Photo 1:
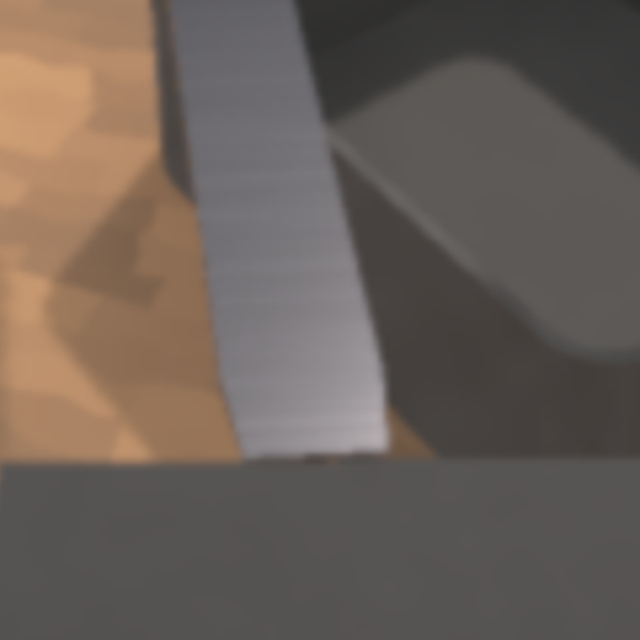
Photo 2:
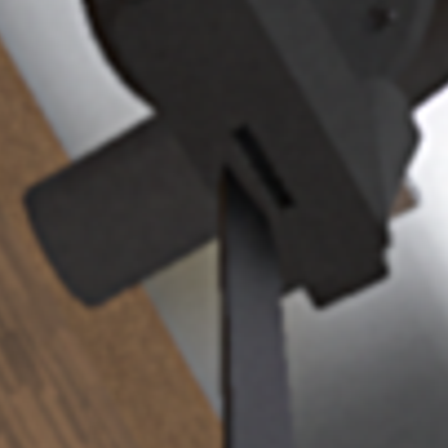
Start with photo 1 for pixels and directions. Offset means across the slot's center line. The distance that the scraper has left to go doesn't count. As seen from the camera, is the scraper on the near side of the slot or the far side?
far

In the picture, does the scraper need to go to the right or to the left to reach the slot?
It needs to go to the left.

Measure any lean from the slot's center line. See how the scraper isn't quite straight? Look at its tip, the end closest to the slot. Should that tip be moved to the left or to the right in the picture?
Left
